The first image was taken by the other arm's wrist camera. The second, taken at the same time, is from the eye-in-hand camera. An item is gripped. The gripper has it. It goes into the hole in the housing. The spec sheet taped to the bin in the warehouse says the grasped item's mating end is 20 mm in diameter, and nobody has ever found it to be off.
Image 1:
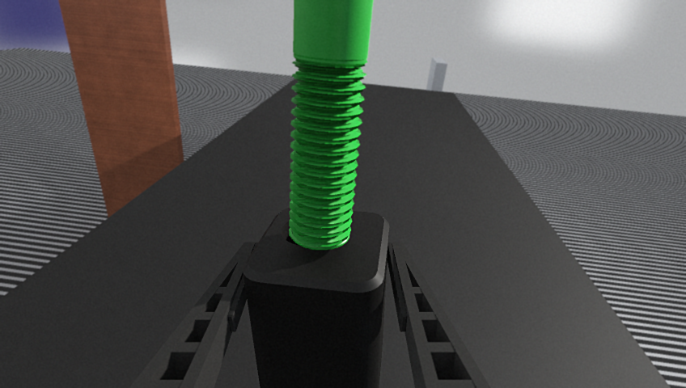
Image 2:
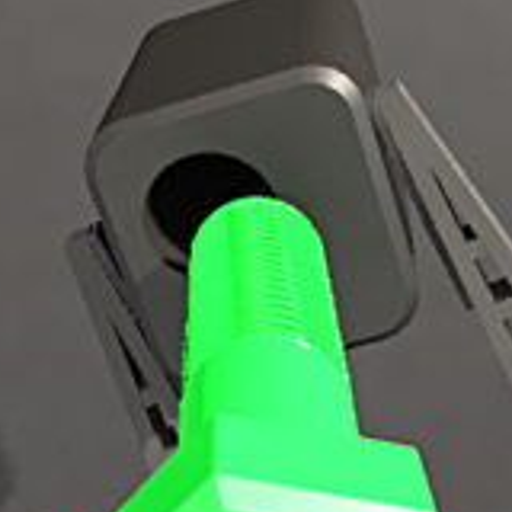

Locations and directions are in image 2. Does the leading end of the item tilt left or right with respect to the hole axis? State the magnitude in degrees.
3 deg left
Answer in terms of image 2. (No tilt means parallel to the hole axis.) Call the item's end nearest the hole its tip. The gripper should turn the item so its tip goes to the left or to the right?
So the tip goes to the right.
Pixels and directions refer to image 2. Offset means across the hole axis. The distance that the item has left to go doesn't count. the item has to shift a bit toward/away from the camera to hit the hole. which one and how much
toward, 4 mm
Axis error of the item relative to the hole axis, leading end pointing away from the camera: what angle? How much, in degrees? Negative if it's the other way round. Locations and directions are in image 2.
3
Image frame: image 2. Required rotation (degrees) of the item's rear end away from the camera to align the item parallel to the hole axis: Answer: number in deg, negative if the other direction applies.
3
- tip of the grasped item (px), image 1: (319, 234)
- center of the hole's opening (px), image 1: (310, 229)
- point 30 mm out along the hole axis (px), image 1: (306, 146)
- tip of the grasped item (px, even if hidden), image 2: (256, 260)
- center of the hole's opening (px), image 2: (211, 218)
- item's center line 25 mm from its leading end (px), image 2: (260, 321)
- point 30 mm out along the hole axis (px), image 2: (194, 296)
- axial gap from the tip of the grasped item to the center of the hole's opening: 3 mm
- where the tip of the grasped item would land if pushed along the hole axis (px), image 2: (257, 252)
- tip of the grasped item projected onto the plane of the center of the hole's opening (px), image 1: (320, 242)
